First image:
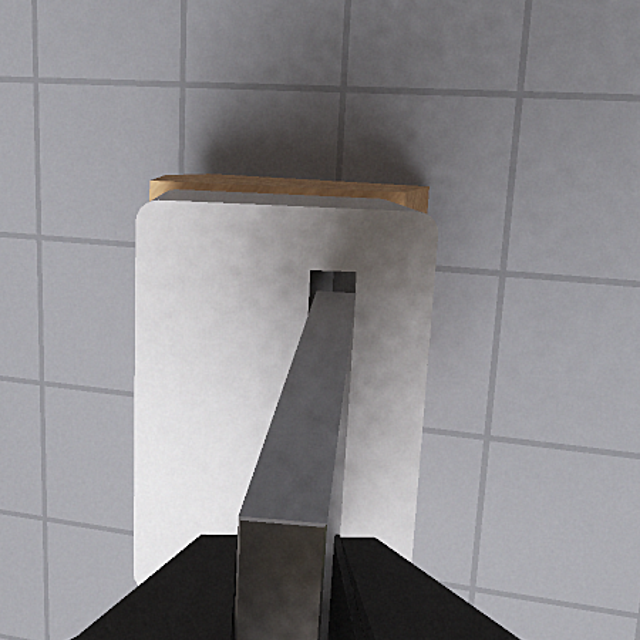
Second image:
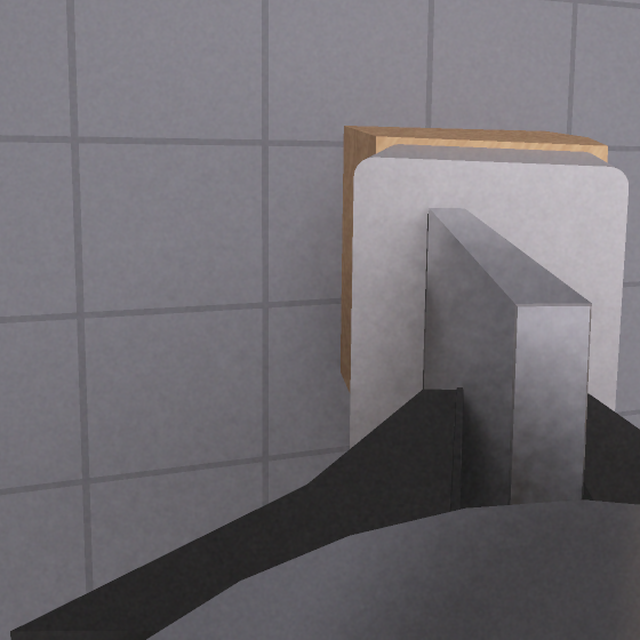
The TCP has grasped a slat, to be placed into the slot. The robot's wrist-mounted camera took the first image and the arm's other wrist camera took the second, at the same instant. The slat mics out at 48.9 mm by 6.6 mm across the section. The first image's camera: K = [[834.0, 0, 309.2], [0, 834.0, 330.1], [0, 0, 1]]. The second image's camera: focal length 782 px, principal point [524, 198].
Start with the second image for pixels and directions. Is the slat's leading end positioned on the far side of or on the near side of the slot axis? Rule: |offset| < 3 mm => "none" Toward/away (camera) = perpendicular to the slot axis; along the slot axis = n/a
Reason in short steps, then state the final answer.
The second image: leading end at [442, 337], slot at [444, 344]
The first image: leading end at [328, 428], slot at [325, 411]
Let g be the gap along the axis, d the offset away from the second image's camera, and s the offset to the right in the second image
s ≈ -0.6 mm
In the second image it looks -1.1 mm out along the axis: 0.32 g + 0.95 d + 0.01 s = -1.1
In the first image it looks 3.0 mm out along the axis: 0.32 g - 0.82 d - 0.47 s = 3.0
Solving: g = 3.0 mm, d = -2.2 mm
Answer: none
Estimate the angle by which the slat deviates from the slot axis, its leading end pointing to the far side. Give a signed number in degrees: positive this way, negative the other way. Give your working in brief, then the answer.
Leading end at [442, 337]
50 mm back along its center line: [484, 441]
If it were straight, that would be at [418, 461]
The difference has a component of 28.1 px to the near side
At about 7.63 px/mm, that's 28.1 / 7.63 = 3.7 mm
Its back end leans asin(3.7 / 50) = 4° that way, so its leading end points to the far side
Answer: 4
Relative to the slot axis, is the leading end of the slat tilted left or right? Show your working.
Leading end at [442, 337]
50 mm back along its center line: [484, 441]
If it were straight, that would be at [418, 461]
The difference has a component of 61.6 px right
At about 8.02 px/mm, that's 61.6 / 8.02 = 7.7 mm
Its back end leans asin(7.7 / 50) = 9° that way, so its leading end points left
Answer: Left
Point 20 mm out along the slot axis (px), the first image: [339, 450]
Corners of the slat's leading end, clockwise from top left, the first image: [316, 290], [356, 293], [338, 554], [302, 551]
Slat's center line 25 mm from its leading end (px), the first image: [318, 490]
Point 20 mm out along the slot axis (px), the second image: [437, 382]
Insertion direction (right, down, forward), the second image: [-0.04, -0.13, 0.99]
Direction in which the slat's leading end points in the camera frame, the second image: [-0.21, -0.09, 0.97]
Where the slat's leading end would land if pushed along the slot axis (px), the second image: [443, 333]
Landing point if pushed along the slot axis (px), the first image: [326, 422]
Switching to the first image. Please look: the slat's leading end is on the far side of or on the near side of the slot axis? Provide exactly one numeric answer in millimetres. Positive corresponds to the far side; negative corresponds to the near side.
2.2
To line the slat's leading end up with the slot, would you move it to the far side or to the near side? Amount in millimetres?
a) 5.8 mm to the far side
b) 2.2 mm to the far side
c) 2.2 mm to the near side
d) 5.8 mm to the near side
c
